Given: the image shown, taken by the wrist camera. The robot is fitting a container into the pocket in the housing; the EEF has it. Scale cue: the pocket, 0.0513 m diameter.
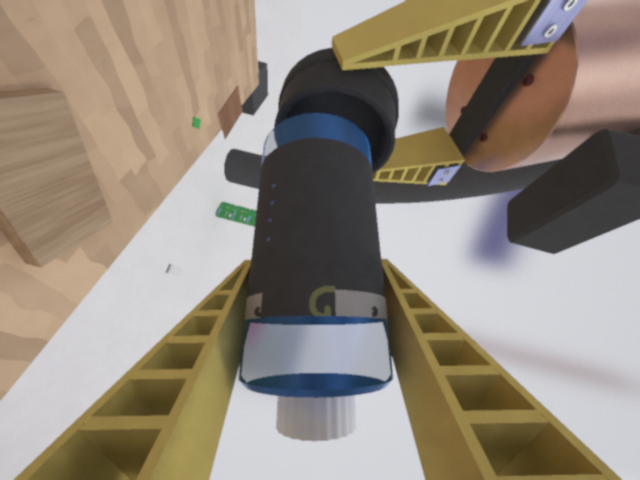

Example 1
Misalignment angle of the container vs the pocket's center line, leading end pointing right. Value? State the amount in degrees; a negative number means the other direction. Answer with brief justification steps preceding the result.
Leading end at (316, 154)
50 mm back along its center line: (316, 253)
If it were straight, that would be at (298, 250)
The difference has a component of 18.6 px right
At about 2.51 px/mm, that's 18.6 / 2.51 = 7.4 mm
Its back end leans asin(7.4 / 50) = 9° that way, so its leading end points left
Answer: -9

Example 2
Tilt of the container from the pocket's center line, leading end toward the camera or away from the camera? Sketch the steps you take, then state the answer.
If it were straight, the container would be seen about 46° from end-on
It's seen about 49° from end-on
Its back end leans 49 - 46 = 3° away from the camera, so its leading end points toward the camera
Answer: Toward

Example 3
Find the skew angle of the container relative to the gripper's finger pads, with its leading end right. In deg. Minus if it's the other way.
0
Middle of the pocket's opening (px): (332, 145)
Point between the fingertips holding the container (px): (316, 276)
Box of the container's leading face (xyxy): [267, 114, 365, 183]
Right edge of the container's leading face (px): (363, 158)
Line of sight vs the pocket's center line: 44°
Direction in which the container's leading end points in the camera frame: [0.00, -0.93, 0.38]
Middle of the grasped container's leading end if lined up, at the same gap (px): (330, 157)
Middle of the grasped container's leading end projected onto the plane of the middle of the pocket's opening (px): (319, 142)
